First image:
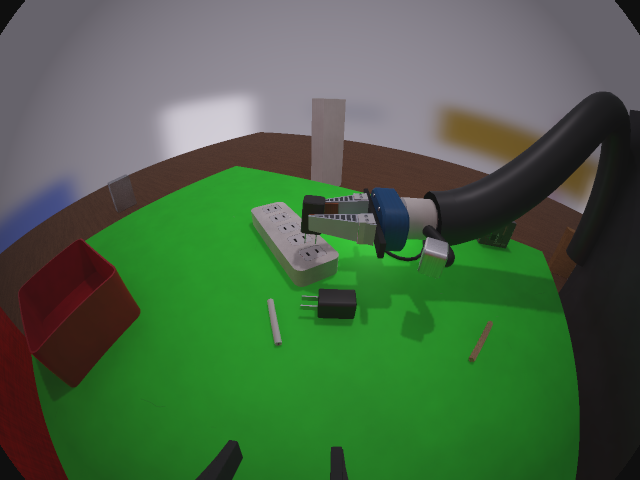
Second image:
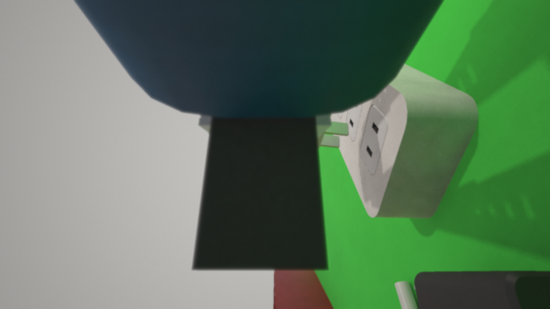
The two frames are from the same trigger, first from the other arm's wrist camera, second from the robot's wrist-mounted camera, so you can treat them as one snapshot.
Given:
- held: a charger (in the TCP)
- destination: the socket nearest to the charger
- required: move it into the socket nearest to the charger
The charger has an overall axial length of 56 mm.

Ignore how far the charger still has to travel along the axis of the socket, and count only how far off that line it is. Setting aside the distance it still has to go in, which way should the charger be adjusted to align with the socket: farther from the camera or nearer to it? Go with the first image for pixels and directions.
Nearer

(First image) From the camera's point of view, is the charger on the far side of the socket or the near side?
The far side

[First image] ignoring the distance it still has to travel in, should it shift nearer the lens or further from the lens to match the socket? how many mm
nearer the lens, 4 mm

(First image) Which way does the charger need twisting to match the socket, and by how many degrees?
Counterclockwise, 34°

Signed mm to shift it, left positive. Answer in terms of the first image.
-3 mm

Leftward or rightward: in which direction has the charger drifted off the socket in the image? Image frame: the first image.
Leftward

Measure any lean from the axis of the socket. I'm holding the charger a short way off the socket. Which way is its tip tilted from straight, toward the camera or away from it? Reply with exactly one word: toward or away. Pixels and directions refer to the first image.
toward

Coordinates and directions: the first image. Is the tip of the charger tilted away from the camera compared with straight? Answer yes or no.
no

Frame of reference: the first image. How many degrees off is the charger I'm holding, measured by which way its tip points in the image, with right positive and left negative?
-5°
